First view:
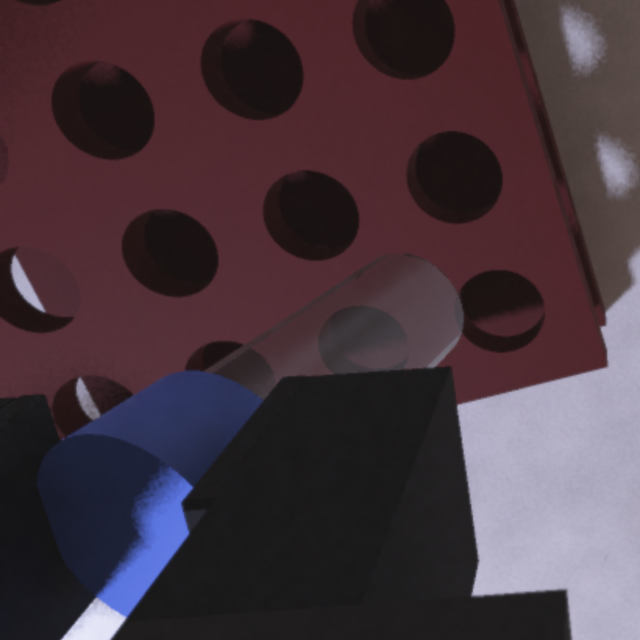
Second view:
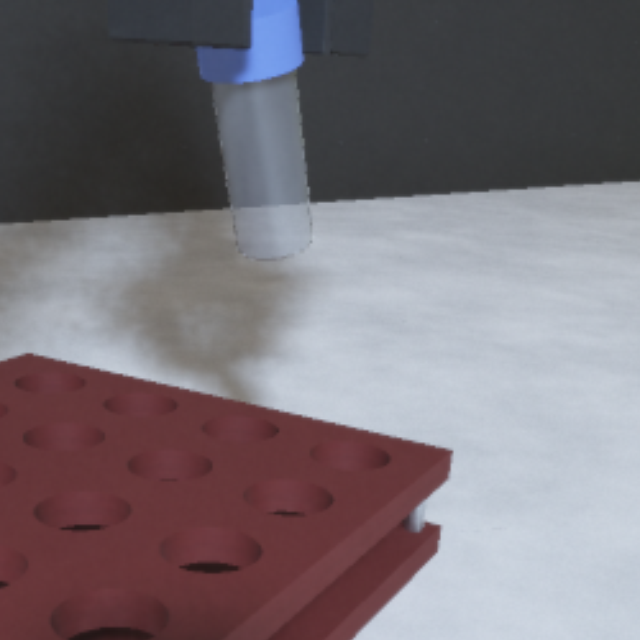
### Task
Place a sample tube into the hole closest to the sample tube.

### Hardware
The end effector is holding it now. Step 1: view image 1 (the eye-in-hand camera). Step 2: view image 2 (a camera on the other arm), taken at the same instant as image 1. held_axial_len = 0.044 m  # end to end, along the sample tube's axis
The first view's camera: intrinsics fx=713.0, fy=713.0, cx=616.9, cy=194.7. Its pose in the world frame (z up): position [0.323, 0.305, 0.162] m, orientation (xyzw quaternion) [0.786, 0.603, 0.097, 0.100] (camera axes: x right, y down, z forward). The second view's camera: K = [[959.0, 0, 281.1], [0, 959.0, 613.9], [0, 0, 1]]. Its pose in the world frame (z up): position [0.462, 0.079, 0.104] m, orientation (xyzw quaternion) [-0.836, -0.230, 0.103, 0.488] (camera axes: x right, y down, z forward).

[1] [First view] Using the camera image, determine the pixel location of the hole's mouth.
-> (454, 178)

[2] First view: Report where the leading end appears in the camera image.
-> (412, 305)

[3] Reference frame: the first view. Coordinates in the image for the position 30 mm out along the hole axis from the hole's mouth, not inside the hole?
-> (417, 227)

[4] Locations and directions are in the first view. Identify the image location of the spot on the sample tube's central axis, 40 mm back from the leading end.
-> (175, 502)

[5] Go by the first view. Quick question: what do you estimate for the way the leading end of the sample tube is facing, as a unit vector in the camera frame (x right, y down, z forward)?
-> [0.25, -0.29, 0.92]

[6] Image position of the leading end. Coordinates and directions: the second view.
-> (275, 246)

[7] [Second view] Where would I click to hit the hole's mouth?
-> (240, 428)

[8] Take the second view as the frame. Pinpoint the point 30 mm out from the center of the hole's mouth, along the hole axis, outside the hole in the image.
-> (244, 300)

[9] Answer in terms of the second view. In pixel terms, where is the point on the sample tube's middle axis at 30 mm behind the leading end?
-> (255, 93)

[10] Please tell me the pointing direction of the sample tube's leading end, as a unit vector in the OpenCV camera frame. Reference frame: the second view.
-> [0.13, 0.72, 0.68]

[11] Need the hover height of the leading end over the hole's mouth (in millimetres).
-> 42 mm

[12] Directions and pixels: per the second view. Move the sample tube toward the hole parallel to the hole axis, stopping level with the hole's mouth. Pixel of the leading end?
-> (266, 435)

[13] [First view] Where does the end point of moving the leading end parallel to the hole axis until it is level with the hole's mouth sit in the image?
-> (465, 214)

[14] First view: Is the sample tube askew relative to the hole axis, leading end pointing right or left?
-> right

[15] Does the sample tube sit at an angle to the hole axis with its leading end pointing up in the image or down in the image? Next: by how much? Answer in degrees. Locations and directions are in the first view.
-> up, 2°

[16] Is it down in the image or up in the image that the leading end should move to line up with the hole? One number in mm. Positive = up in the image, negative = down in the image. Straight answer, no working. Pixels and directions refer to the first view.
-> 7
